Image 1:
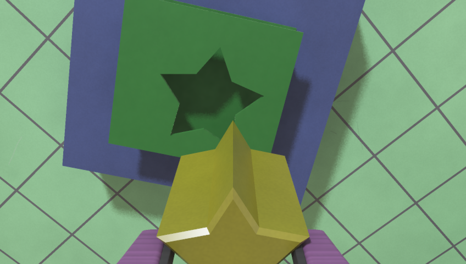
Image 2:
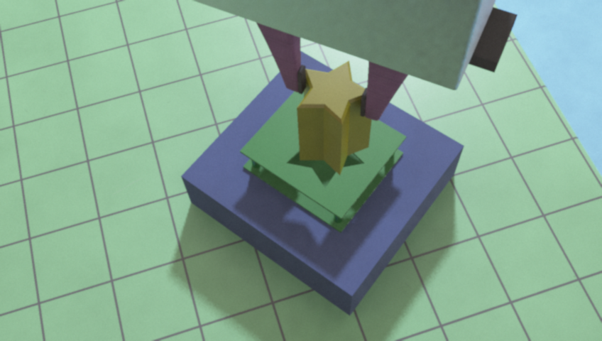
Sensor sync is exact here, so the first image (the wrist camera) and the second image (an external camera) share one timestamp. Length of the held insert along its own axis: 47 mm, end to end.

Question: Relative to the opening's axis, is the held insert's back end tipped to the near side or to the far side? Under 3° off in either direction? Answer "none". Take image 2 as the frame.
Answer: none

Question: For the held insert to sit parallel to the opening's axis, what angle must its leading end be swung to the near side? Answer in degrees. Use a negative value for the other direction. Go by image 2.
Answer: 0

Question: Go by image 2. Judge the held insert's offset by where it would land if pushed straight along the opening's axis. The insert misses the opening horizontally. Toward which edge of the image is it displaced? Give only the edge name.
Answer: right

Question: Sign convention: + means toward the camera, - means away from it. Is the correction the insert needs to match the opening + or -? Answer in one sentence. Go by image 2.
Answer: The correction is -.

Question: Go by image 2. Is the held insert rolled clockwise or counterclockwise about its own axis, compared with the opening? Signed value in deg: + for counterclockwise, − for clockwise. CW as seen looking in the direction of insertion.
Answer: +12
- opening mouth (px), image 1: [209, 101]
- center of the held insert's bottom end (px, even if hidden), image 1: [232, 169]
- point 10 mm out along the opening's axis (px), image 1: [207, 108]
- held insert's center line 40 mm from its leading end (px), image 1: [232, 241]
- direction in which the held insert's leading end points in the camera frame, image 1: [0.00, -0.35, 0.94]
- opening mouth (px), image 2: [325, 152]
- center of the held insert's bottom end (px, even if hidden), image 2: [331, 145]
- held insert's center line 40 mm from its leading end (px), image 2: [332, 98]
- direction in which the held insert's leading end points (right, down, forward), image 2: [0.03, 0.48, 0.87]
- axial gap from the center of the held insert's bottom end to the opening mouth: 35.0 mm
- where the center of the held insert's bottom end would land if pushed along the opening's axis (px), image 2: [331, 179]
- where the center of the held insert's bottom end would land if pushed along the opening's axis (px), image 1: [232, 133]
